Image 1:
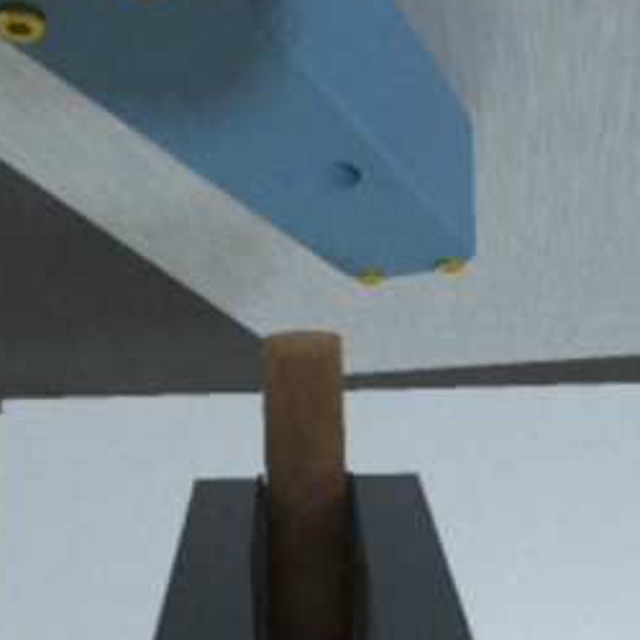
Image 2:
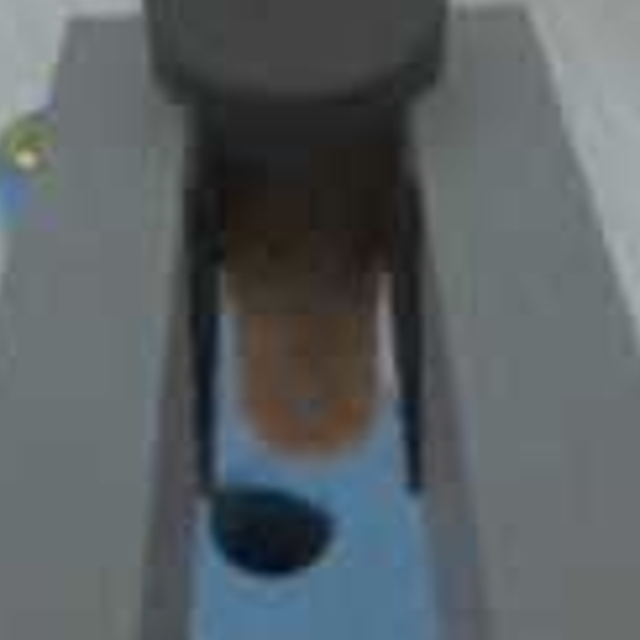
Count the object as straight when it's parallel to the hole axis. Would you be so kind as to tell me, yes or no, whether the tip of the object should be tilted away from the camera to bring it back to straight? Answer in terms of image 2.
Yes

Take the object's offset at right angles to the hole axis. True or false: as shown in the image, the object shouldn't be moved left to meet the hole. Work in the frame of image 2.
False

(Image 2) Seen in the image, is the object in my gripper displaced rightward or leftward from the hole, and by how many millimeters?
Rightward, 3 mm

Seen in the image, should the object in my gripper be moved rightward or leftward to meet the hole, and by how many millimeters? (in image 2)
Leftward, 3 mm

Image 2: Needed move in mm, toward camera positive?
-1 mm

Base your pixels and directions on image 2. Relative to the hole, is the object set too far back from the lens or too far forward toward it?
Too far forward toward the lens, 1 mm.

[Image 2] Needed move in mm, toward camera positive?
-1 mm
